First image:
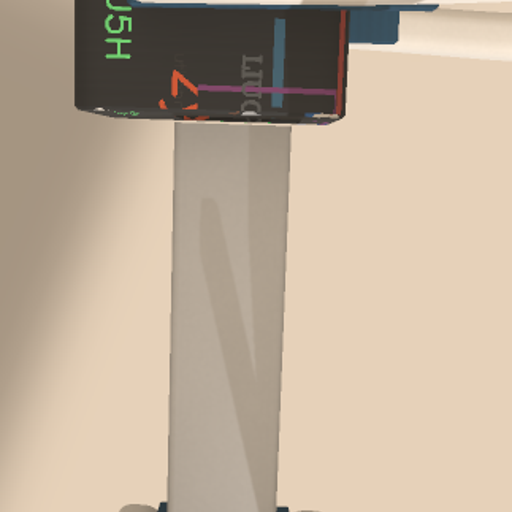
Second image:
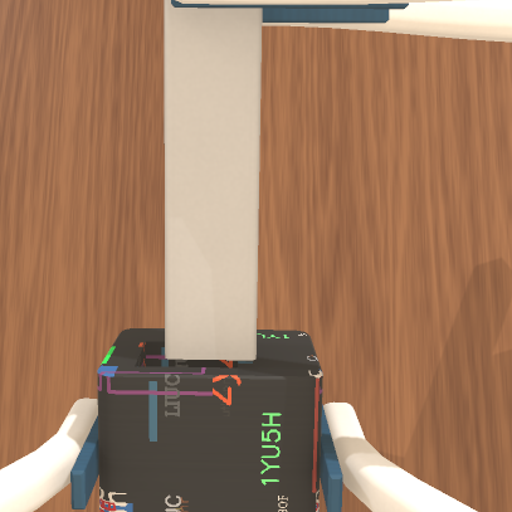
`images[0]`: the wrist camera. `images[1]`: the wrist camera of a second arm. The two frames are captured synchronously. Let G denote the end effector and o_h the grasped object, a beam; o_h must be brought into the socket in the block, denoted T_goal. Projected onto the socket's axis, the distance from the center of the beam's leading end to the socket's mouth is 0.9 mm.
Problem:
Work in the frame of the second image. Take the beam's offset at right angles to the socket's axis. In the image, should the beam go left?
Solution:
Yes
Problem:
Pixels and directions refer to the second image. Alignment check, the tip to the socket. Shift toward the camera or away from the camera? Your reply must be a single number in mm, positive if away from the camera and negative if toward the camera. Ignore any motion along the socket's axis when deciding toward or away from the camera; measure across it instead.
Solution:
-0.4
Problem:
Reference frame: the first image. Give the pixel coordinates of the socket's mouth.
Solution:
(239, 119)
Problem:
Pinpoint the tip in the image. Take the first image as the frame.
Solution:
(234, 125)
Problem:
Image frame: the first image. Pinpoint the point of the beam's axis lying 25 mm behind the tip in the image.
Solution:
(228, 310)
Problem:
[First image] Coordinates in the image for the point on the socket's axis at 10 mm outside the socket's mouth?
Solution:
(237, 193)
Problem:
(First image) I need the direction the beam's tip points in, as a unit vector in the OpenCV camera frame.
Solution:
[0.03, -0.98, -0.19]
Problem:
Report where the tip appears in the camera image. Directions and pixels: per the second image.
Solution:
(211, 348)
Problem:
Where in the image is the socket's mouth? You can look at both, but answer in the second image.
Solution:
(189, 353)
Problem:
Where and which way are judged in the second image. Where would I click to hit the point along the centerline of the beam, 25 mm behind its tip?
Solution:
(212, 202)
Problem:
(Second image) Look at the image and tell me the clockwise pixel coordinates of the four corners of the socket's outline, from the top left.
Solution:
(145, 341), (237, 342), (237, 367), (134, 366)
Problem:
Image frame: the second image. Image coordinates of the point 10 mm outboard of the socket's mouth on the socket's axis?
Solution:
(189, 296)
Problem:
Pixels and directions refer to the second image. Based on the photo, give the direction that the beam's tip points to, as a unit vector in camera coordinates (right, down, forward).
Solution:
[-0.01, 0.98, 0.18]
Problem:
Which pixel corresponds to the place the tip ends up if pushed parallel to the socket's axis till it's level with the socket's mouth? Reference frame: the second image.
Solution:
(211, 353)
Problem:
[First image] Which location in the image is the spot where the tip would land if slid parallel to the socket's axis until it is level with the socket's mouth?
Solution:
(234, 118)
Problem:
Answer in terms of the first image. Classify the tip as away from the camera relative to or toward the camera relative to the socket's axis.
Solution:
toward
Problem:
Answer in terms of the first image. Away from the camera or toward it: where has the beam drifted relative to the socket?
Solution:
Toward it
